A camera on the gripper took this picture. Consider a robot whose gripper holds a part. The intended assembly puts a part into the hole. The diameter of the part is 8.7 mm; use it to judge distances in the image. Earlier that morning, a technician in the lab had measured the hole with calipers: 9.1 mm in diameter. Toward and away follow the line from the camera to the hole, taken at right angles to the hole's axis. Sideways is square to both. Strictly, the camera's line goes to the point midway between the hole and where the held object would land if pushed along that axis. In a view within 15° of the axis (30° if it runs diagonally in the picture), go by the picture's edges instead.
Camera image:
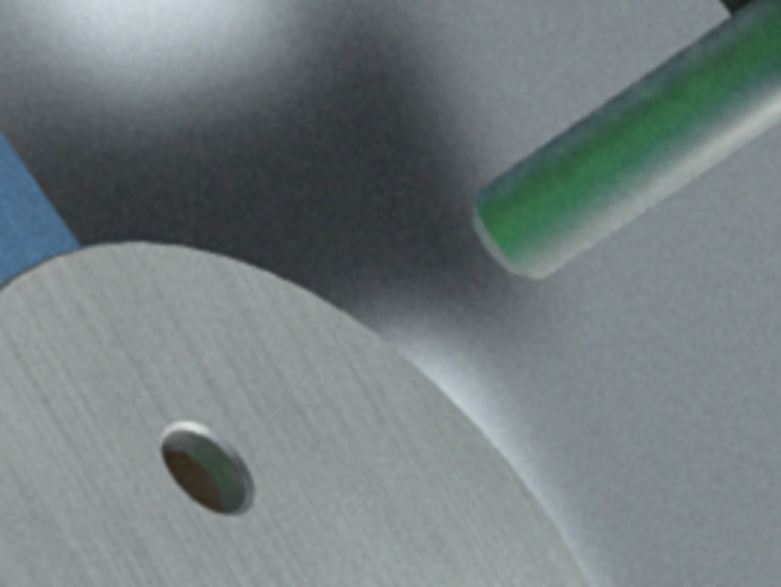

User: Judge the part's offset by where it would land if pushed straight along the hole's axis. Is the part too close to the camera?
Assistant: Yes.

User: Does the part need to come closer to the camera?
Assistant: No.

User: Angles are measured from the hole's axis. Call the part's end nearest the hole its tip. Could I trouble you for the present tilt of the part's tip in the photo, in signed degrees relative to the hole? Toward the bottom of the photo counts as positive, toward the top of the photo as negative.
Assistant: +2°

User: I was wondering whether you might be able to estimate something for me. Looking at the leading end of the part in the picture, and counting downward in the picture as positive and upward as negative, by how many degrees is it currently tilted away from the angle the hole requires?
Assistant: +2°

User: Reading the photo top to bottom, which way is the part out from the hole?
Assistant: Toward the top

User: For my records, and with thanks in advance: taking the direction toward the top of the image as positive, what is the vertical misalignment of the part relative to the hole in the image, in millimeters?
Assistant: +3.3 mm

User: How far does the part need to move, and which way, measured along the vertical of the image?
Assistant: 3.3 mm toward the bottom
